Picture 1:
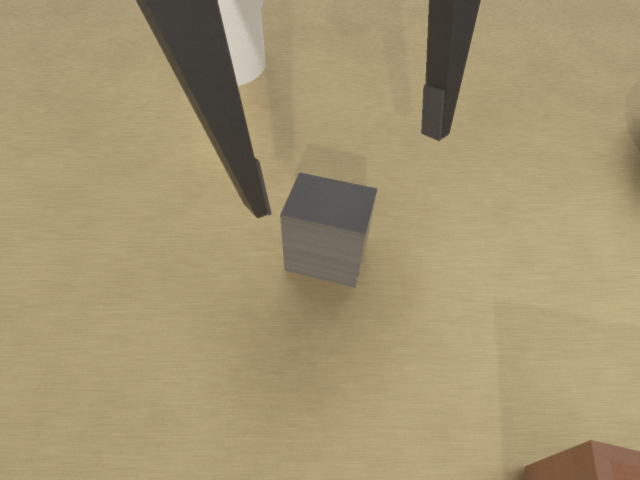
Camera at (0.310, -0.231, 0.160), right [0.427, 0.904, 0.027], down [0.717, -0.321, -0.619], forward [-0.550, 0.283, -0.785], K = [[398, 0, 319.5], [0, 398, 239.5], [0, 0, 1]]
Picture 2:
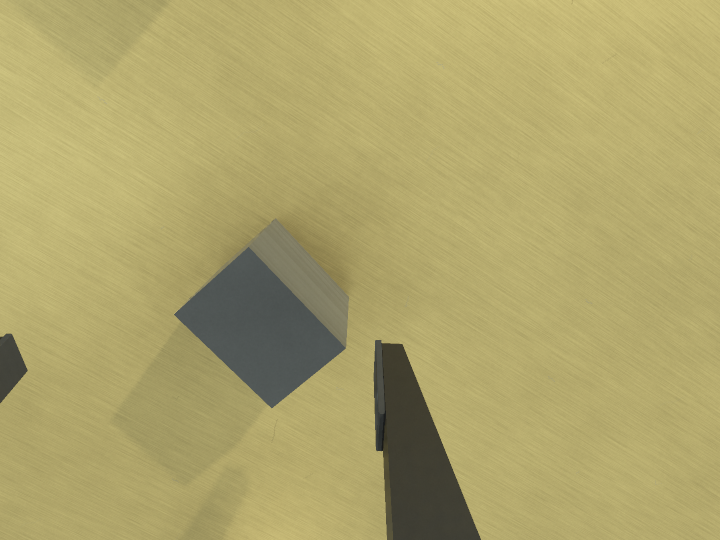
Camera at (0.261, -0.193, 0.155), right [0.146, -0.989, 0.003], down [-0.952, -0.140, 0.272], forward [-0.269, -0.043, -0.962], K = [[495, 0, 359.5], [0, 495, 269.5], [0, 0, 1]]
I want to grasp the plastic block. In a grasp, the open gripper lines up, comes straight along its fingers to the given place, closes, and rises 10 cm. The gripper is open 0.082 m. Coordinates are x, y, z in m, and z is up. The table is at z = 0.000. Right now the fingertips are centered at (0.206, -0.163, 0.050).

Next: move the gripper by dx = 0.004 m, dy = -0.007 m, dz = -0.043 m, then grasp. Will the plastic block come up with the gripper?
Yes
